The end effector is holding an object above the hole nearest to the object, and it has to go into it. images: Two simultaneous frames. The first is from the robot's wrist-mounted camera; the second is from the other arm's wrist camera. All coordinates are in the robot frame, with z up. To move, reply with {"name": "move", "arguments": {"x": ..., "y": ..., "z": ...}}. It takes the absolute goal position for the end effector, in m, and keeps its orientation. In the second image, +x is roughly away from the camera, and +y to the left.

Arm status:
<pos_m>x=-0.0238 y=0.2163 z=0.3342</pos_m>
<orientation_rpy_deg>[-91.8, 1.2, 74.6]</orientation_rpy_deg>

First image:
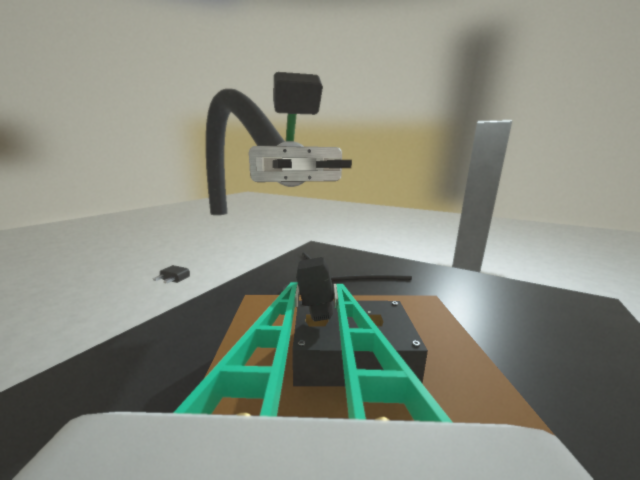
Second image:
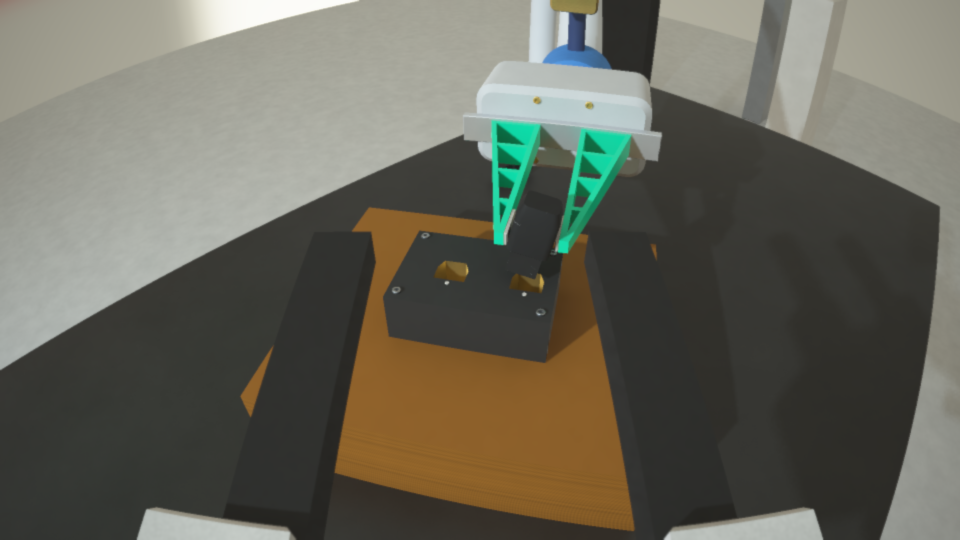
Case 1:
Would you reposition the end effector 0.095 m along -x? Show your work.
Now at x=-0.0238 y=0.2163 z=0.3342
Move by x=-0.0950 y=0.0000 z=0.0000
x: -0.0238 - 0.0950 = -0.1188
y: 0.2163 + 0.0000 = 0.2163
z: 0.3342 + 0.0000 = 0.3342
So: {"name": "move", "arguments": {"x": -0.1188, "y": 0.2163, "z": 0.3342}}
